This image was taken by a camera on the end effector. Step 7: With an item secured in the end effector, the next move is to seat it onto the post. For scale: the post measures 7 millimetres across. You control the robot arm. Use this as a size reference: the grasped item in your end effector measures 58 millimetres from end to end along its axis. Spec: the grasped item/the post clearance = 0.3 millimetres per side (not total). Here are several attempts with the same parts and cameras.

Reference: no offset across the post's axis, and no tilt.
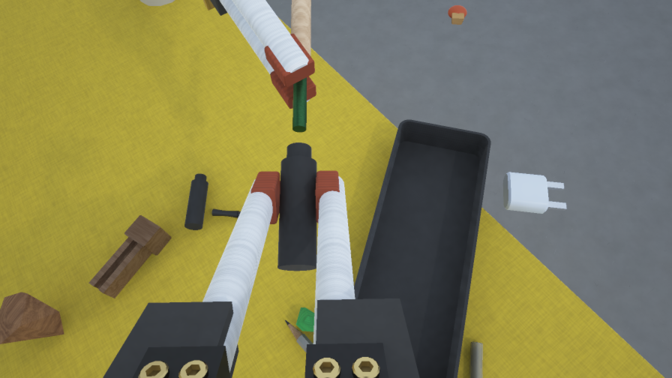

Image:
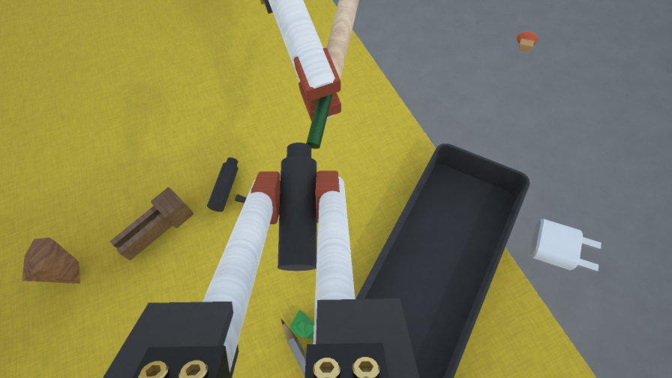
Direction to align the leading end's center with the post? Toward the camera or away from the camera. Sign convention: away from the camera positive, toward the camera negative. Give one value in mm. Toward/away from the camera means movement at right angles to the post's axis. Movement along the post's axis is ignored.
-2
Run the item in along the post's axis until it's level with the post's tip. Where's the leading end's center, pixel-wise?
(300, 143)
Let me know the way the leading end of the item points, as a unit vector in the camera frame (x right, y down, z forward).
[-0.02, -0.94, 0.34]
